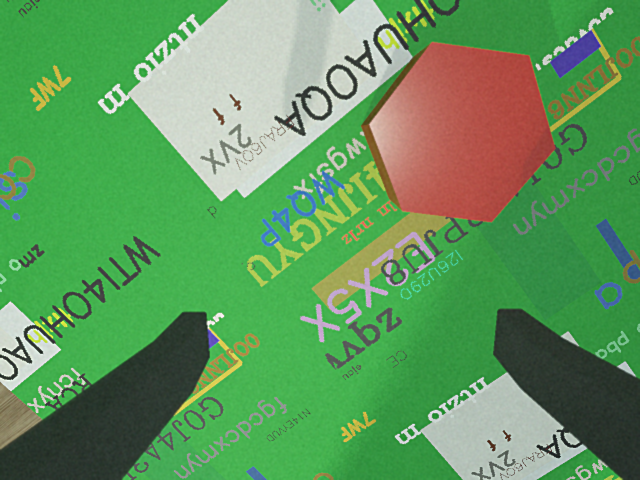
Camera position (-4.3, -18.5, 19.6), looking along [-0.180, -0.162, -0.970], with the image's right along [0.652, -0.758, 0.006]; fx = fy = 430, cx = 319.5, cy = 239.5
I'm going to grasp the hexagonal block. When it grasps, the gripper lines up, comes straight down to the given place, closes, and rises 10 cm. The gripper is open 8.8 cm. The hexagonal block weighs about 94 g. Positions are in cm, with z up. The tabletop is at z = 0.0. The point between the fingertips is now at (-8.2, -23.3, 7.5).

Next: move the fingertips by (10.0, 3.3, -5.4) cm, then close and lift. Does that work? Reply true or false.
false

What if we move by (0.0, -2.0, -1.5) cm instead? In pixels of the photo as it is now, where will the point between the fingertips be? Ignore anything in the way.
(391, 348)

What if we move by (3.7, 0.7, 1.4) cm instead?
(429, 241)

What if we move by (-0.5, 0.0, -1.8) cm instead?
(339, 320)

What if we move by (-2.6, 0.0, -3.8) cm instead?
(301, 336)

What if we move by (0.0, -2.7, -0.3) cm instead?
(413, 379)

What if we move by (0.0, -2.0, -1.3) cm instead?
(391, 350)
